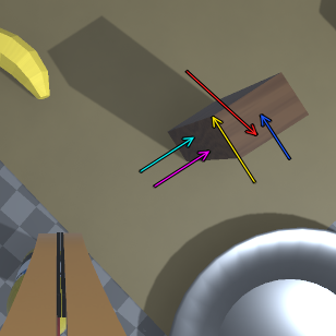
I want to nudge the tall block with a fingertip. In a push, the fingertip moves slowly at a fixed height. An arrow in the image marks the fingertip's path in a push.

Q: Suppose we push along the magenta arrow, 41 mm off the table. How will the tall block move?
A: It slides, and turns counterclockwise by about 15° (seen from above).
